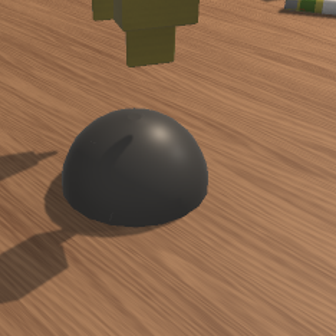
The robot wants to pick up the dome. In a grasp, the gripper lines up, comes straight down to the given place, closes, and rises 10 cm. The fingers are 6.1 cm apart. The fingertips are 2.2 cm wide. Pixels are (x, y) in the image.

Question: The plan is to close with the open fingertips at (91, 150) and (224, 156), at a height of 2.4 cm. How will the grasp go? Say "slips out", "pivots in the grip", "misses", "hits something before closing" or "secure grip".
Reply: hits something before closing
